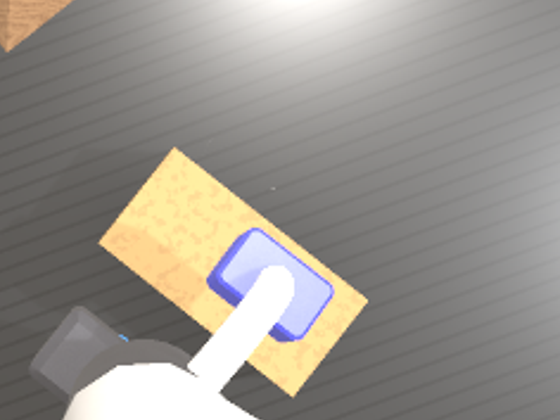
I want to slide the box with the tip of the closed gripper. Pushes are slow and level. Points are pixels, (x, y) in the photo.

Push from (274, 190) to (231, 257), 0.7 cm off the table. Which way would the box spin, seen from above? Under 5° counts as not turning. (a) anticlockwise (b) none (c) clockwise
b

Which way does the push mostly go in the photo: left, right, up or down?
down
